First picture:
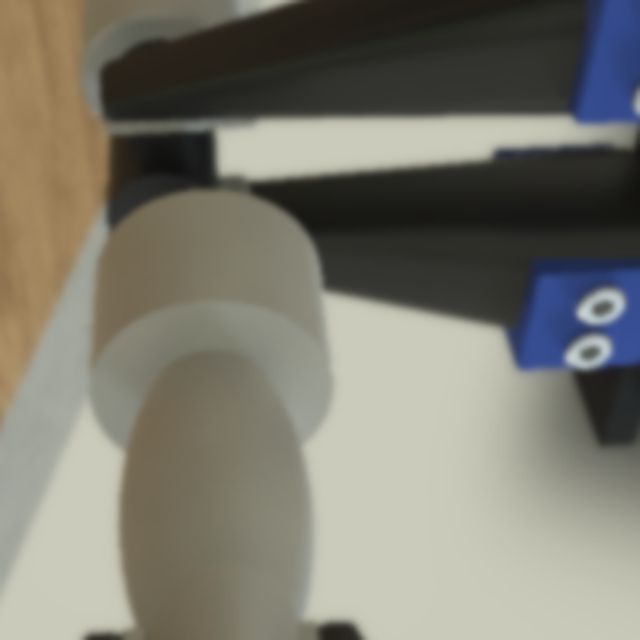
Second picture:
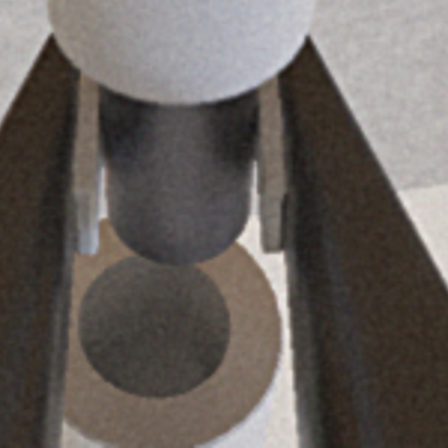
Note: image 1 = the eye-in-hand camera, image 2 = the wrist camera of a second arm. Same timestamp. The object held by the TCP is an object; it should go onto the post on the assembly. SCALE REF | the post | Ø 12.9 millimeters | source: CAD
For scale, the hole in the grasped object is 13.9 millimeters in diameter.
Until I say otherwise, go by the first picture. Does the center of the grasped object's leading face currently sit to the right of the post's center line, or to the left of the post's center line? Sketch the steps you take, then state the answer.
Leading end at (207, 278), post at (163, 219)
Gap along the axis ≈ 12.0 mm
Pushed straight on, it lands at (204, 204)
Its miss has a component of 41.6 px to the right
Scale that way ≈ 8.98 px/mm
Offset = 41.6 / 8.98 = 4.6 mm
=> Right
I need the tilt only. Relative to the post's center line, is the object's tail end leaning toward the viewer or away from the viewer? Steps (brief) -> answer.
If it were straight, the object would be seen about 44° from end-on
It's seen about 40° from end-on
Its tail end leans 44 - 40 = 4° toward the viewer, so its leading end points away from the viewer
=> Toward
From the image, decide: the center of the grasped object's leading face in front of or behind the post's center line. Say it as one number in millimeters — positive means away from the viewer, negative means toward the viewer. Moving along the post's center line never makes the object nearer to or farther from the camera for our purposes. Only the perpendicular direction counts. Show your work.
The first picture: leading end at (207, 278), post at (163, 219)
The second picture: leading end at (154, 322), post at (178, 199)
Let g be the gap along the axis, d the offset away from the first picture's camera, and s the offset to the right in the first picture
s ≈ 4.6 mm
In the first picture it looks 6.3 mm out along the axis: 0.66 g + 0.75 d - 0.02 s = 6.3
In the second picture it looks -2.1 mm across the axis (right is positive): 1.0 d - 0.02 s = -2.1
Solving: g = 12.0 mm, d = -2.0 mm
=> -2.0
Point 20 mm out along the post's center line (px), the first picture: (164, 348)
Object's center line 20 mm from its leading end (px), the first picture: (212, 412)
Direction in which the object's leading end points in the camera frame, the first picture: [-0.05, -0.66, 0.75]
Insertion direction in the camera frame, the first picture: [-0.05, -0.71, 0.70]
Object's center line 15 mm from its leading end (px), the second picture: (144, 406)
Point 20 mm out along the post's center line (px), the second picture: (178, 323)
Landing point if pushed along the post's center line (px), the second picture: (153, 246)
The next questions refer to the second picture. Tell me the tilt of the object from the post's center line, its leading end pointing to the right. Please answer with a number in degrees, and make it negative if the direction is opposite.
4
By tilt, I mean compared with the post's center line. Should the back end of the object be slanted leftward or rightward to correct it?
It should be slanted rightward.
